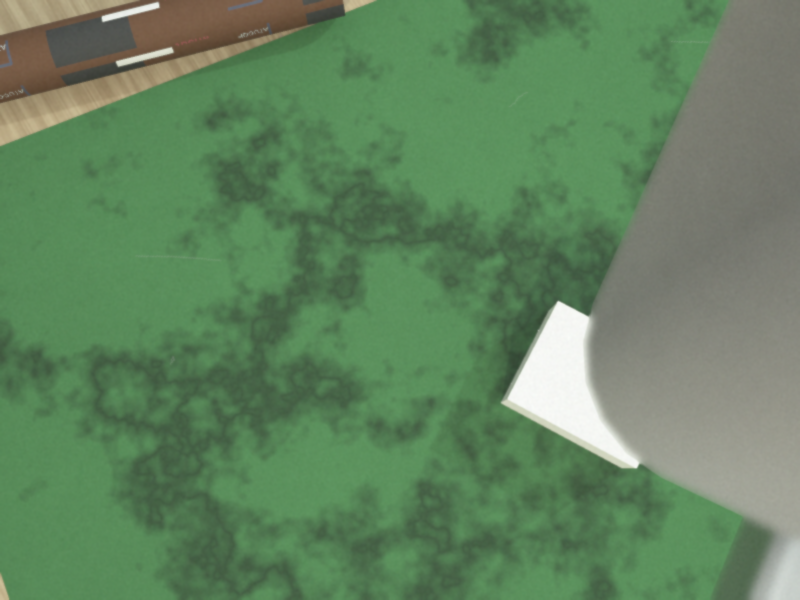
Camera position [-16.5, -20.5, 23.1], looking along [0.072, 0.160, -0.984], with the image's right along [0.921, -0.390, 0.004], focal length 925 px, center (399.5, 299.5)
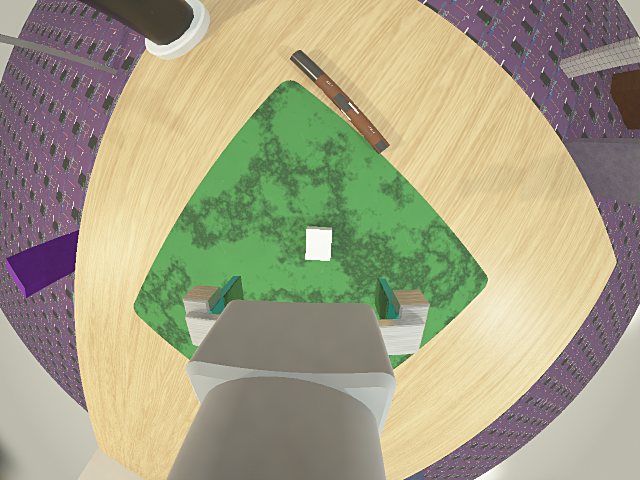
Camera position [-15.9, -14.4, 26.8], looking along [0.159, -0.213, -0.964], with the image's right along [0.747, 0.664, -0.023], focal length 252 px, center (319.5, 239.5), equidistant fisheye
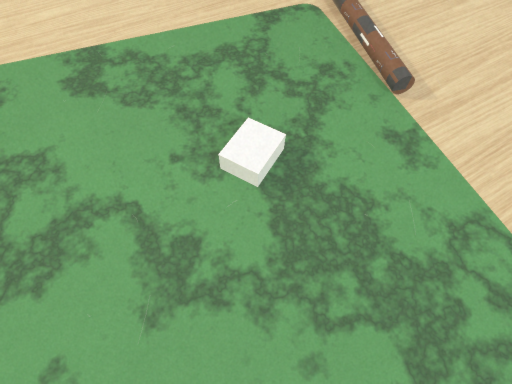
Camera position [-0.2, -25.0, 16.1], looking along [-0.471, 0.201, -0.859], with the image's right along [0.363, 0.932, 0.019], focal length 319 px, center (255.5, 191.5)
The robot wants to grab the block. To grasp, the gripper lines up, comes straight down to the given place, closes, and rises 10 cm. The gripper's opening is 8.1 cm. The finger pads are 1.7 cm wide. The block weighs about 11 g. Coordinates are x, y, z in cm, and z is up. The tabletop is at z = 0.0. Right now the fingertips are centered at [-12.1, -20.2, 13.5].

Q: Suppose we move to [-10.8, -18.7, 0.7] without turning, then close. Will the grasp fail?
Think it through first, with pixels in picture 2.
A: Open fingertips: [296, 234] and [372, 235]
Their height above the table: 0.7 cm
Way in: clear.
The fingers overlap it by 0.7 cm from their tips.
Width at the pads: 2.7 cm
Once gripped, the pads press on it head-on.
Weight: about 11 g
Center of mass: [318, 243], 1.1 cm horizontally from the middle of where it's gripped
The pads can hold that.
Answer: No
